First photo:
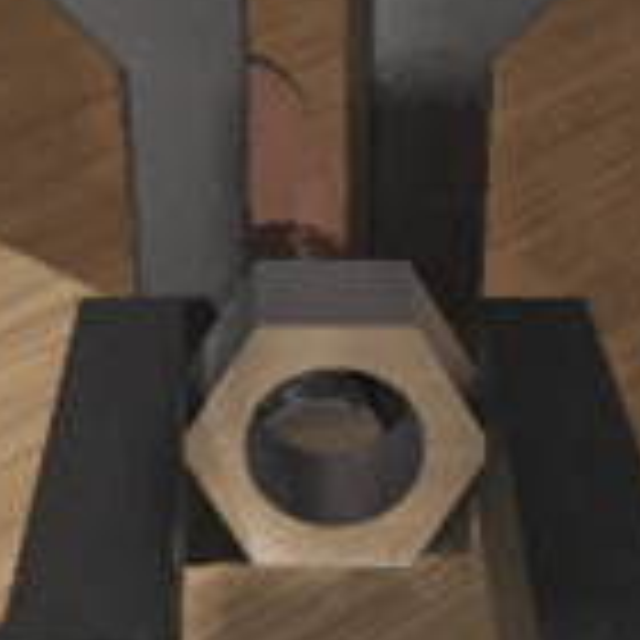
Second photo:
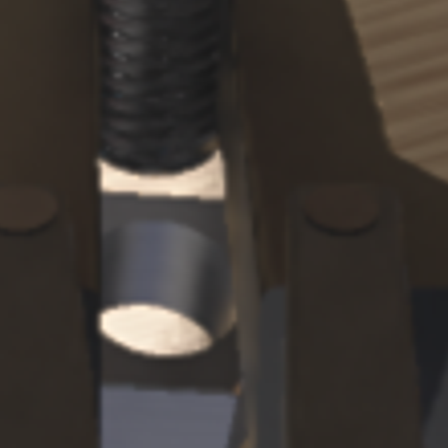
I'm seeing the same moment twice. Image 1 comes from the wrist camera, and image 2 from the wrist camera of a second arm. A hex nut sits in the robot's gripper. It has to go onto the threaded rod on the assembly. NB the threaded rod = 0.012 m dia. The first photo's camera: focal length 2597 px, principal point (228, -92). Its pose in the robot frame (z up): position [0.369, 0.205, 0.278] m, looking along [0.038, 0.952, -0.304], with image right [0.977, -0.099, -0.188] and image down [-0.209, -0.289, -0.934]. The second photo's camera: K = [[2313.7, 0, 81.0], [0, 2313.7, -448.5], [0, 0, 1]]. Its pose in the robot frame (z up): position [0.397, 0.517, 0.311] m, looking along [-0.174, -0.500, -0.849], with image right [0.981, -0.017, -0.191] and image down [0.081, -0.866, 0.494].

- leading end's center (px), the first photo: (330, 376)
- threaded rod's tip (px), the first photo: (317, 470)
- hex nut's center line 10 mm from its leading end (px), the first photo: (334, 446)
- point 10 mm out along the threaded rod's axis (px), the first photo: (333, 529)
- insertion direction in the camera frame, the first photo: [-0.09, -0.22, 0.97]
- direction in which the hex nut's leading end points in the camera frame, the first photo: [0.01, -0.33, 0.94]
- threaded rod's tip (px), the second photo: (154, 132)
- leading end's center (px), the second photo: (160, 285)
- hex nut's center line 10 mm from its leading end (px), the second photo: (146, 369)
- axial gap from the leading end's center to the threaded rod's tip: 6.3 mm
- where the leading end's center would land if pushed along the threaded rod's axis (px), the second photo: (161, 223)
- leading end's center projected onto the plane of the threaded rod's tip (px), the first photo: (320, 343)
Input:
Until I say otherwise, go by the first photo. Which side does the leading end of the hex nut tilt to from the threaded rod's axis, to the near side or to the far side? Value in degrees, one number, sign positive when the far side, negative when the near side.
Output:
-5
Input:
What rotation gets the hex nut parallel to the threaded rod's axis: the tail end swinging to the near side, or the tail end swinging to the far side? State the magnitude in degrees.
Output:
5° to the near side
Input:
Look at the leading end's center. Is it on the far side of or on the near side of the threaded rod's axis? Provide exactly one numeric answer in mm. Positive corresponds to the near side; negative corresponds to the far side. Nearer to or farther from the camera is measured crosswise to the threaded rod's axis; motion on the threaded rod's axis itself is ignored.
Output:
10.1
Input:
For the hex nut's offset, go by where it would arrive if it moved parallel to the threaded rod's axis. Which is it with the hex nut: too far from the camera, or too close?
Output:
Too close to the camera, 10.1 mm.
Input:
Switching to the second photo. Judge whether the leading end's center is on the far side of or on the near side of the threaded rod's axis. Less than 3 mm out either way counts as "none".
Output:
near side
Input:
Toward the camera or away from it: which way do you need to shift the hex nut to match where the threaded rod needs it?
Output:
Away
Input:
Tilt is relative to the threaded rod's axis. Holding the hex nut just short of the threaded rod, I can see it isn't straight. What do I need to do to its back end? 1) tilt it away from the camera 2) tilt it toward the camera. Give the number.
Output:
2
